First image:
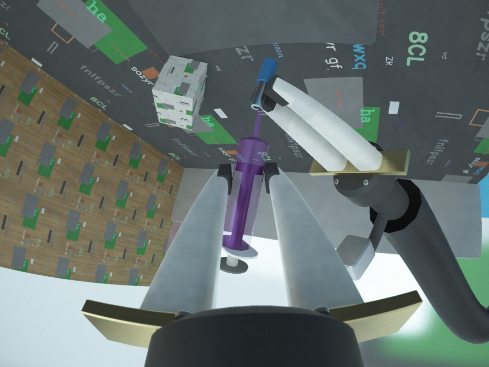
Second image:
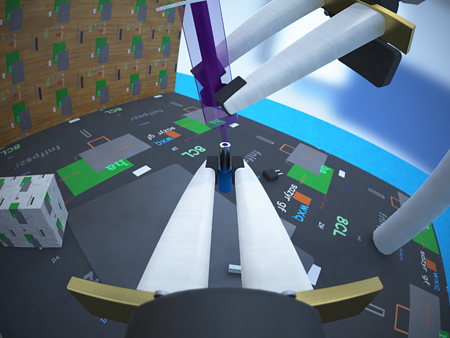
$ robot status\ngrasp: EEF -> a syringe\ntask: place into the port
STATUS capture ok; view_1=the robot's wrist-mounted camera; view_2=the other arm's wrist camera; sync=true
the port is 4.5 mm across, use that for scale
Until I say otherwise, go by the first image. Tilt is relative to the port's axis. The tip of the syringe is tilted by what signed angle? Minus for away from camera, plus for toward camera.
+13°
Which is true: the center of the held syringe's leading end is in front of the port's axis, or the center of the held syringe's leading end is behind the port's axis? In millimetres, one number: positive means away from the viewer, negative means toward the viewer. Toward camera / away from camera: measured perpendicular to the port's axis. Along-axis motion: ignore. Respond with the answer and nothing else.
0.4
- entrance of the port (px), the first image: (256, 107)
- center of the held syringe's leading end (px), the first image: (260, 109)
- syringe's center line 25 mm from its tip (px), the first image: (253, 146)
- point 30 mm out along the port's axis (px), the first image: (243, 148)
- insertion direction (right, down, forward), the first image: [0.29, -0.95, 0.13]
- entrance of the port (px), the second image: (225, 144)
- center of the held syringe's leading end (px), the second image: (226, 146)
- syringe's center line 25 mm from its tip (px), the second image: (220, 115)
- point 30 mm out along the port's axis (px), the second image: (225, 103)
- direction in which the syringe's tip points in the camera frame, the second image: [0.15, 0.68, 0.72]
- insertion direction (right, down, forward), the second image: [0.00, 0.82, 0.57]
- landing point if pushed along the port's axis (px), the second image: (226, 146)
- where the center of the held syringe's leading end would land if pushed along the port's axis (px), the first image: (260, 109)
